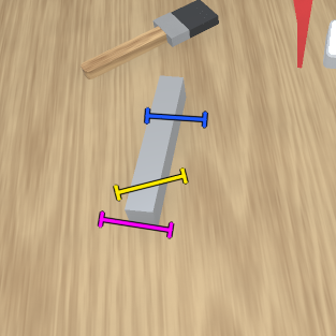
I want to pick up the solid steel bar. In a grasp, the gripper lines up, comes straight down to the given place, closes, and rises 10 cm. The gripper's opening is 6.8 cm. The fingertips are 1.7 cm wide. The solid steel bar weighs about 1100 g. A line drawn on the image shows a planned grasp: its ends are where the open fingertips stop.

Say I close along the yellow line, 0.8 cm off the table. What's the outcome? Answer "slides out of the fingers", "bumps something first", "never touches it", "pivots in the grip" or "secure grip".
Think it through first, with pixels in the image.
Open fingertips: [117, 192] and [184, 175]
Way in: clear.
The fingers overlap it by 2.3 cm from their tips.
Width at the pads: 3.8 cm
Once gripped, the pads press on it about 20° from head-on.
Weight: about 1100 g
Center of mass: [158, 147], 4.0 cm horizontally from the middle of where it's gripped
That's more twist than the pads can resist.
Answer: pivots in the grip
